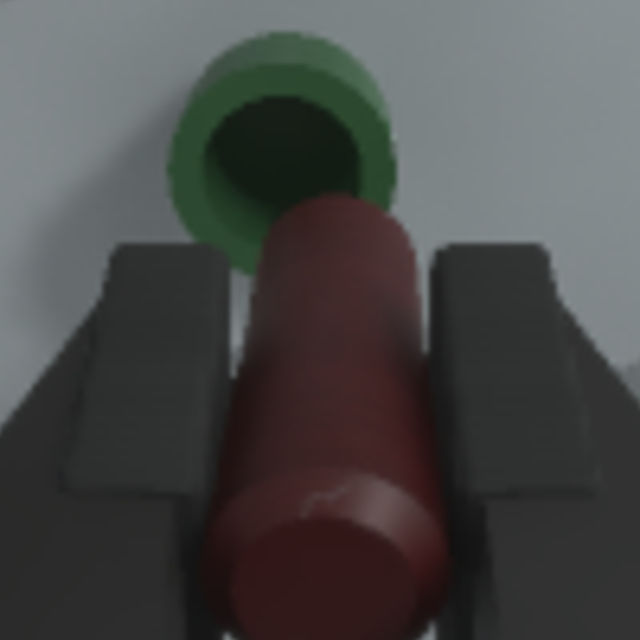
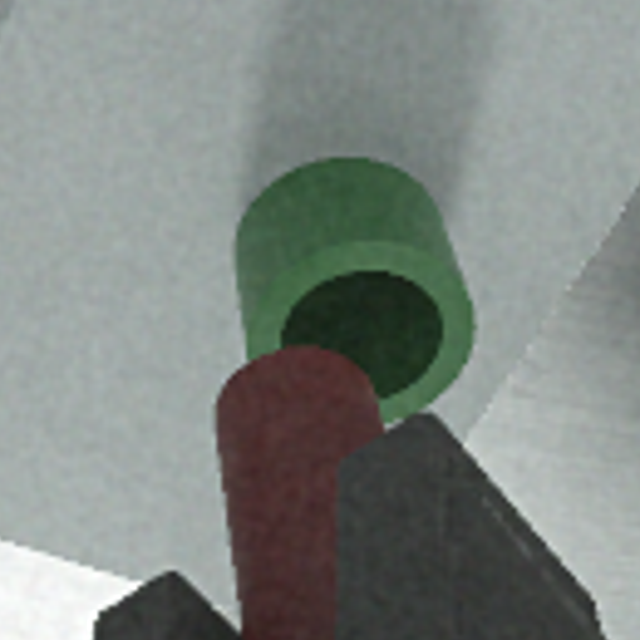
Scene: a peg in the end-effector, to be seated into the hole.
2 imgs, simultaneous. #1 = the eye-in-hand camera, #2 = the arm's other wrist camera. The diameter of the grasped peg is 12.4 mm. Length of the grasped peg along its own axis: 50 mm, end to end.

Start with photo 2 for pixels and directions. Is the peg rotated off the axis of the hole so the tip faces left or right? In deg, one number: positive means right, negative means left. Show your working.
Tip at (292, 399)
20 mm back along its center line: (329, 579)
If it were straight, that would be at (325, 582)
The difference has a component of 4.6 px right
At about 15.15 px/mm, that's 4.6 / 15.15 = 0.3 mm
Its rear end leans asin(0.3 / 20) = 1° that way, so its tip points left
Final answer: -1
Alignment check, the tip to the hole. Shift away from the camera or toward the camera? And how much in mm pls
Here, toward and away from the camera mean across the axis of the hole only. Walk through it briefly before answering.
Photo 2: tip at (292, 399), hole at (361, 339)
Photo 1: tip at (337, 263), hole at (281, 174)
Let g be the gap along the axis, d the offset away from photo 2's camera, and s the offset to the right in photo 2
s ≈ -6.3 mm
In photo 2 it looks 3.3 mm out along the axis: 0.6 g + 0.8 d + 0.03 s = 3.3
In photo 1 it looks 6.6 mm out along the axis: 0.27 g - 0.9 d - 0.34 s = 6.6
Solving: g = 8.9 mm, d = -2.3 mm
Final answer: 2.3 mm away
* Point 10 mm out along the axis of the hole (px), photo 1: (277, 208)
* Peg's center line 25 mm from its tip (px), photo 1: (332, 390)
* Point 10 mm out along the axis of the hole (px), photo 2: (380, 414)
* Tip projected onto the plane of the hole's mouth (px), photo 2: (281, 333)
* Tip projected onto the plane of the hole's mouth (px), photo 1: (337, 229)
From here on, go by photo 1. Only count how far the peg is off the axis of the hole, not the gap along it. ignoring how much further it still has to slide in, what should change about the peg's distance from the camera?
make it closer
